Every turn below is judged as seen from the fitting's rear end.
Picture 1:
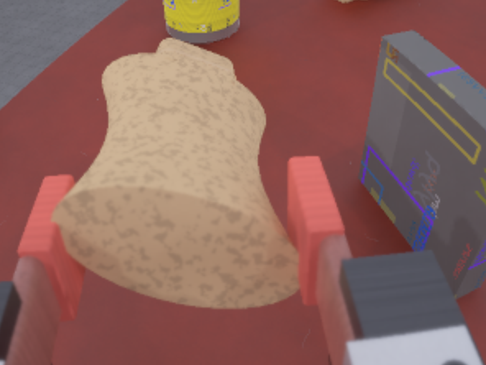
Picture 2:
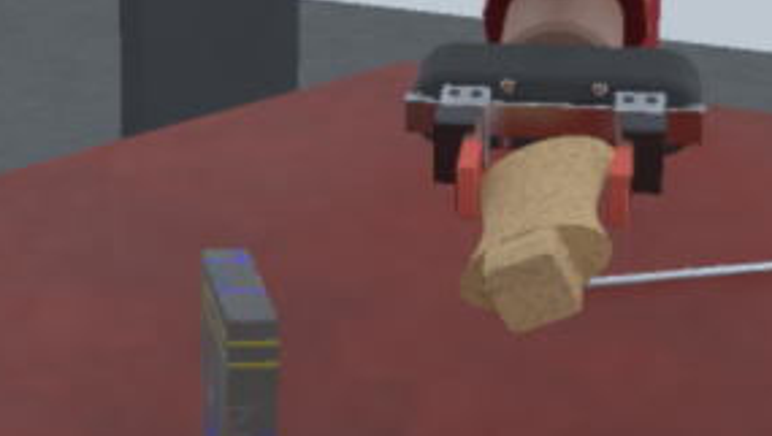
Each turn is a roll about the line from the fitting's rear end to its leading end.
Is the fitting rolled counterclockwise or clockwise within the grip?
clockwise
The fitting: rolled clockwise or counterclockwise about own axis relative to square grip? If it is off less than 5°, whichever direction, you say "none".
clockwise
